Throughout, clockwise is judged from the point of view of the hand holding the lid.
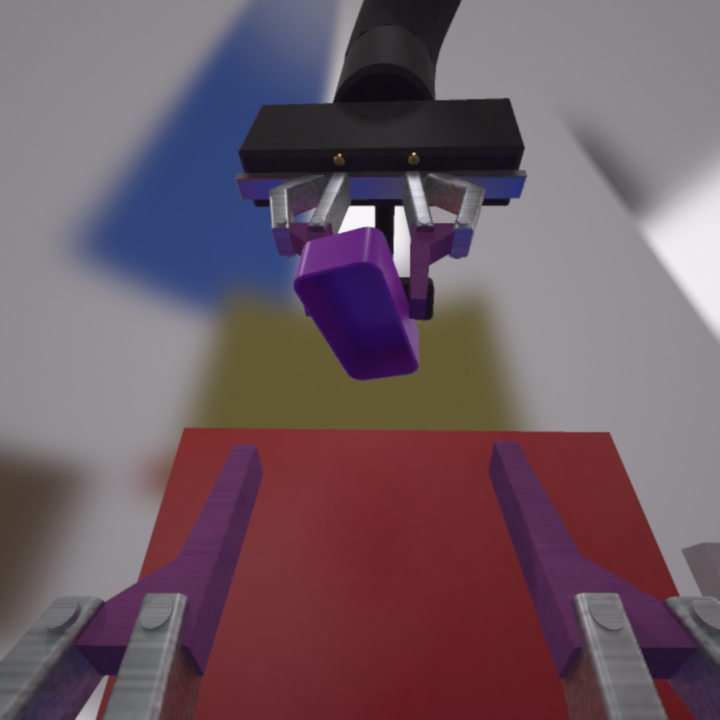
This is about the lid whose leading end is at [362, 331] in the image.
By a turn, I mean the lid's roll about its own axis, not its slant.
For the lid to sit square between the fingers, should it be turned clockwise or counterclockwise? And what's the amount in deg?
Counterclockwise, 16.7°

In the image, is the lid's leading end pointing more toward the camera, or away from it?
Toward
